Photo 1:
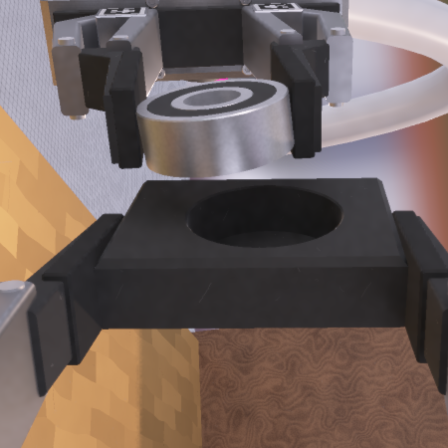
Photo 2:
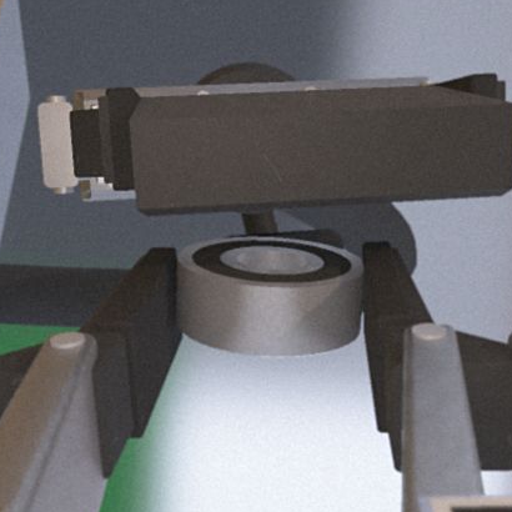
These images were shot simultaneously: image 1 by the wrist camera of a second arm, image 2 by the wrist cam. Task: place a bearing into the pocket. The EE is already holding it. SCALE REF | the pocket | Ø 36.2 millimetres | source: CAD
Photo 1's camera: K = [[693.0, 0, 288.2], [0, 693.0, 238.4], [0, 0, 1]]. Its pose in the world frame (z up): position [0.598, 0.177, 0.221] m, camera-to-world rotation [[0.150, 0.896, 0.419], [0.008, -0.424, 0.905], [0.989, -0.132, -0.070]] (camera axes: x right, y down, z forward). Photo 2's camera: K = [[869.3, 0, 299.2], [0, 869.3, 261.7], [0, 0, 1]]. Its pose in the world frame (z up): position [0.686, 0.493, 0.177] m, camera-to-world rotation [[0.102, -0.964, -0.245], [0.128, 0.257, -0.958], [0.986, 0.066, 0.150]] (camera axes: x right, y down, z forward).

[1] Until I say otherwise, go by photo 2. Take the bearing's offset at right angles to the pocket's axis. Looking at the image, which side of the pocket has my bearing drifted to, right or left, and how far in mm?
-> Left, 9.4 mm

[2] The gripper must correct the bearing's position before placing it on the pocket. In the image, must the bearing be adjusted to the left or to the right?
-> To the right

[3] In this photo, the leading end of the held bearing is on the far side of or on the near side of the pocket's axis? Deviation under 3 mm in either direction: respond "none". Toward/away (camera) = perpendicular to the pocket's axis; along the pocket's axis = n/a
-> near side

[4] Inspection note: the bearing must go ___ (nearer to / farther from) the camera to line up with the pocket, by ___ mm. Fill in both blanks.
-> Farther from, 10.0 mm

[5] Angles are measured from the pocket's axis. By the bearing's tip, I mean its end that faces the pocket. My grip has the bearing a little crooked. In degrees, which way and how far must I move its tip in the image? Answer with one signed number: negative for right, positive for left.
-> 5°

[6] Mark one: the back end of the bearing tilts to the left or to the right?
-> left

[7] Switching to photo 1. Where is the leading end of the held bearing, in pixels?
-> (220, 150)

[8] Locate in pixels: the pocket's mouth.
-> (264, 213)

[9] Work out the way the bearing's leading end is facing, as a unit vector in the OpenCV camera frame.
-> [0.11, 0.90, 0.43]

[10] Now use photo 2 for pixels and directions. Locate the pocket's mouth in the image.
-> (318, 182)

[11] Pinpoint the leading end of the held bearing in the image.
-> (272, 259)

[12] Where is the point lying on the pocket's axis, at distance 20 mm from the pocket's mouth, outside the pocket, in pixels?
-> (321, 280)

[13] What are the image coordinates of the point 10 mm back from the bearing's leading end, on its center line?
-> (269, 310)

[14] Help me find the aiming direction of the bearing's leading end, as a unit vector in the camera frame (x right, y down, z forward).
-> [0.06, -0.96, -0.26]

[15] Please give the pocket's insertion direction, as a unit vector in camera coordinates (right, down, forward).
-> [-0.03, -0.96, -0.26]

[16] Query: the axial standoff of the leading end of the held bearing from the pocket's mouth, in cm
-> 1.26

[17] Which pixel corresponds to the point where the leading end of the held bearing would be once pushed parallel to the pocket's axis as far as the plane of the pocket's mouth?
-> (269, 193)

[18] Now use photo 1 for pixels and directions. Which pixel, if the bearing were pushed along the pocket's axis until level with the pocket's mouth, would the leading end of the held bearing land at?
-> (223, 199)
